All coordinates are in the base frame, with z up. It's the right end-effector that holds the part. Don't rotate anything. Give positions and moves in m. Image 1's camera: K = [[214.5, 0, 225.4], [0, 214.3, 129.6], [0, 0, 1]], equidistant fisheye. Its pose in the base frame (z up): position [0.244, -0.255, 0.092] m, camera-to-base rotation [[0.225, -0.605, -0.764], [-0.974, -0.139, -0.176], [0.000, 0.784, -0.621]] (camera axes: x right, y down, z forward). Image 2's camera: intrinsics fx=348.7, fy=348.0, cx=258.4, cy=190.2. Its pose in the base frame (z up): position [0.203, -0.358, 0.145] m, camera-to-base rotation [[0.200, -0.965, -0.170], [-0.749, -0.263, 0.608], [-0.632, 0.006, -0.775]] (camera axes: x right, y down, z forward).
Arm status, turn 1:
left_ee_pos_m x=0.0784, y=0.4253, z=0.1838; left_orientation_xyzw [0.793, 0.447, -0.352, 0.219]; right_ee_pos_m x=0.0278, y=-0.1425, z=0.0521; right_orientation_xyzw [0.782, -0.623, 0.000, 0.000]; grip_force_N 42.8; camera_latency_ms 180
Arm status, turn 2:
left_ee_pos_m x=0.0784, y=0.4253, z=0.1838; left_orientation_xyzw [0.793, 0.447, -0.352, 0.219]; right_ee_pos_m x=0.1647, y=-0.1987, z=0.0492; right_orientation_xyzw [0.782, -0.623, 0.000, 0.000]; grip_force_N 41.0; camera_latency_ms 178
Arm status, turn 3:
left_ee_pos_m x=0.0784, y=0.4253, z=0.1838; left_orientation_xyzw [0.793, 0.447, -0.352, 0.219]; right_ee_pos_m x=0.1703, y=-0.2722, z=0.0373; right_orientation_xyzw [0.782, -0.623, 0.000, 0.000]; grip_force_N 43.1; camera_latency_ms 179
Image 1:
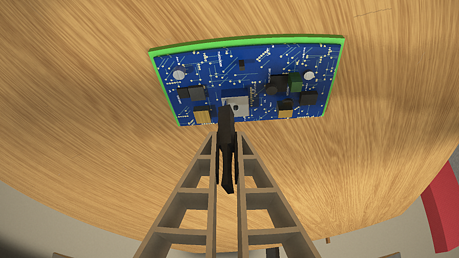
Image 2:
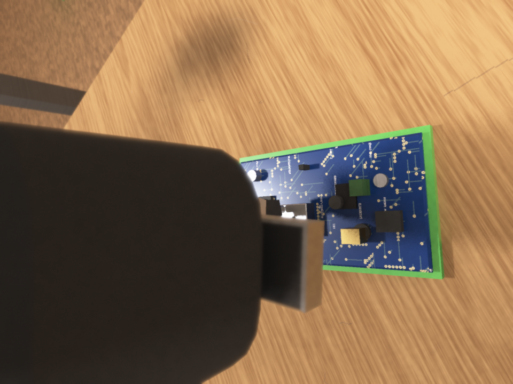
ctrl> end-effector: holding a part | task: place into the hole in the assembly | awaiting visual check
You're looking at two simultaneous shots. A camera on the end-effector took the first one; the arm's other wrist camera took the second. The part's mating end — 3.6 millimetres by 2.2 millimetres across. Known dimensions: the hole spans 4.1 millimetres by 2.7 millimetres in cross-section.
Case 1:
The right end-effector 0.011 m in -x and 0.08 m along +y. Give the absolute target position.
x=0.1593, y=-0.1922, z=0.0373
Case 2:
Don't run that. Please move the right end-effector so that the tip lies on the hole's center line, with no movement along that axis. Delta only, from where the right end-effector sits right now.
x=-0.0036, y=-0.0061, z=0.0000
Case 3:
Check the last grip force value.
43.1 N
